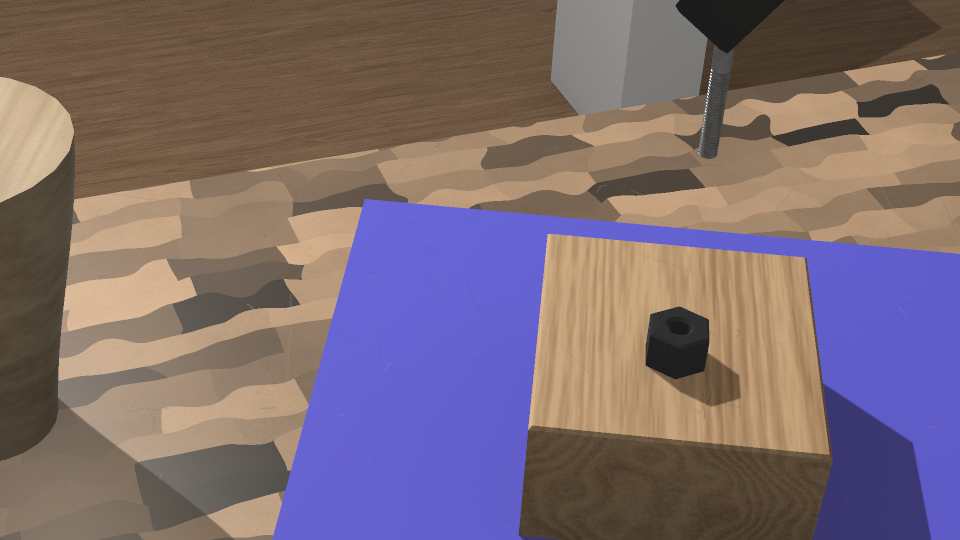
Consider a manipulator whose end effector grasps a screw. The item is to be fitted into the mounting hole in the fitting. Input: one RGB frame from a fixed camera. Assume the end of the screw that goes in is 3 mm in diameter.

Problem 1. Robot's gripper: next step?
It's lined up and straight, so slide it straight in.
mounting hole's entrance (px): (680, 325)
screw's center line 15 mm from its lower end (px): (721, 67)
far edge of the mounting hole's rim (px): (681, 318)
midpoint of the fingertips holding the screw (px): (713, 15)
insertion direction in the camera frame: [-0.05, 0.80, 0.60]
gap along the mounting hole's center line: 33.4 mm
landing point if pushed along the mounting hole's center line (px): (679, 324)
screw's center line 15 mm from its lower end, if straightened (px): (721, 67)
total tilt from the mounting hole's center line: 0°
